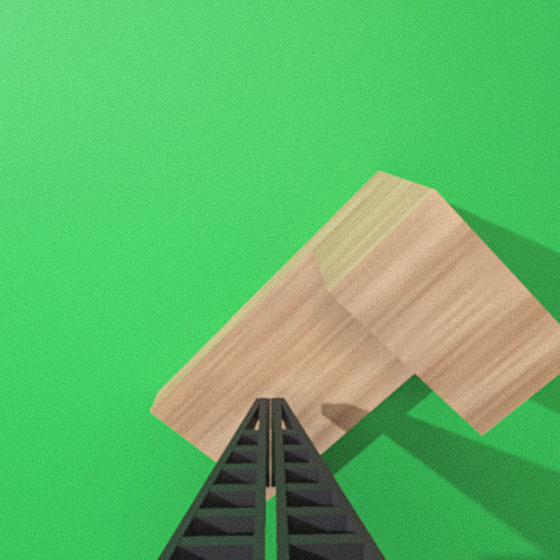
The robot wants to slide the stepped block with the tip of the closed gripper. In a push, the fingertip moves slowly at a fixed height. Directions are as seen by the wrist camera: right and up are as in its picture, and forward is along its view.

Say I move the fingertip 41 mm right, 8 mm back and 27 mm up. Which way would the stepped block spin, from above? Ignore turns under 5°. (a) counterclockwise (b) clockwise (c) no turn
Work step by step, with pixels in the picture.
The push goes from [270, 403] to [415, 313].
In the picture, it goes mostly right.
The center of mass is at [366, 325]. Projected to the push's height, it's at [373, 339].
The push's line passes through the center of mass.
Pushing right, through the center of mass, slides it with almost no turn.
Answer: c

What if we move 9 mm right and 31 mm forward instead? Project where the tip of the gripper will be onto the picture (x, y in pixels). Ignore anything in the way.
[298, 381]

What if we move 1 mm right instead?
[275, 403]
